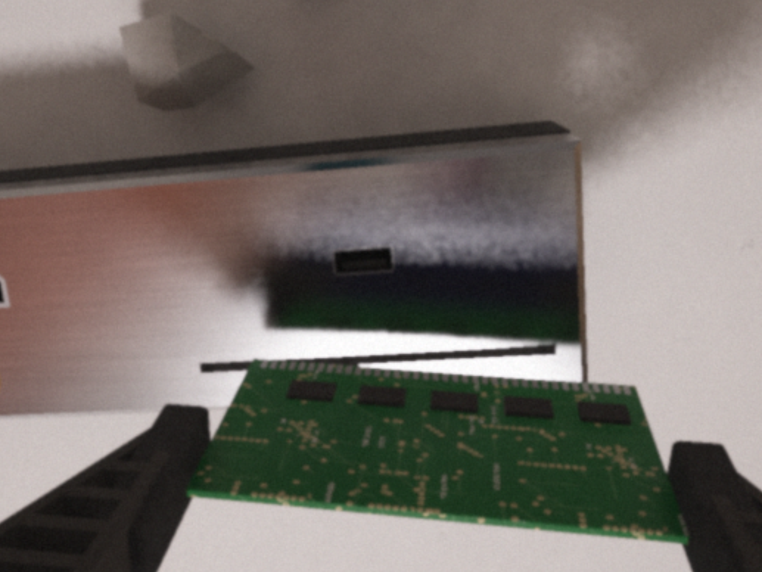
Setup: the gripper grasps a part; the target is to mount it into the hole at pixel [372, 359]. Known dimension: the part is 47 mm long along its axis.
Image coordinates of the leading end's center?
(438, 374)
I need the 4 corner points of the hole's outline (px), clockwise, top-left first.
(203, 362), (551, 344), (551, 355), (204, 373)
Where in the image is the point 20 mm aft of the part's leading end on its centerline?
(434, 425)
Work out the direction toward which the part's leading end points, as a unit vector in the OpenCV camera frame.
[0.15, -0.38, 0.91]
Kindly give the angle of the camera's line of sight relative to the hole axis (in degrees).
20°
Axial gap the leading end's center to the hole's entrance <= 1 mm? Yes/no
No
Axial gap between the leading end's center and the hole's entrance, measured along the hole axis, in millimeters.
10 mm
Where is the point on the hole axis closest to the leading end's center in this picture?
(368, 375)
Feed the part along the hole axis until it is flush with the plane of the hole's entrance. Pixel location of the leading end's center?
(439, 358)
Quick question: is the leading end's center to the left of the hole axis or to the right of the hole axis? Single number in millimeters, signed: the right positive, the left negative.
14
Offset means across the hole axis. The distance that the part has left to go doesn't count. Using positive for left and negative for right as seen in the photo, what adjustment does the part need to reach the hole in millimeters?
+14 mm
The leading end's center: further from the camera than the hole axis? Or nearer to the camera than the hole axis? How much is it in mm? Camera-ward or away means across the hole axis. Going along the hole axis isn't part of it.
Nearer, 3 mm
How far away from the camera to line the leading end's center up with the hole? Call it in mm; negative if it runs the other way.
3
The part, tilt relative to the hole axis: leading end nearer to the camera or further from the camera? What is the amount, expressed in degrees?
Nearer, 8°
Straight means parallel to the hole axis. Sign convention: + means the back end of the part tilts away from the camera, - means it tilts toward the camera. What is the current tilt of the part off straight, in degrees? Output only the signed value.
+8
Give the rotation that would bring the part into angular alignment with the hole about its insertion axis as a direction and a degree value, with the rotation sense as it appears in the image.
anticlockwise 7 deg
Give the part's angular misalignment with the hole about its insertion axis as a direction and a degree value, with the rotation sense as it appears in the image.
clockwise 7 deg
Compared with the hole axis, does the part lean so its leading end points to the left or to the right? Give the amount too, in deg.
0°
